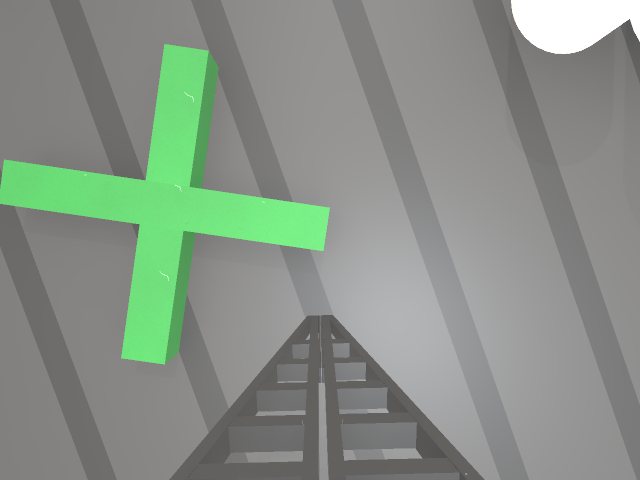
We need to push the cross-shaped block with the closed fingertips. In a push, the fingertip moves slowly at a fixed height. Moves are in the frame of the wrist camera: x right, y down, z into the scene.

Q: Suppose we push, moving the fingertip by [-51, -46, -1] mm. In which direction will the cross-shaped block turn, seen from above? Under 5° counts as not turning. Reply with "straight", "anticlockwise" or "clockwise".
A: anticlockwise
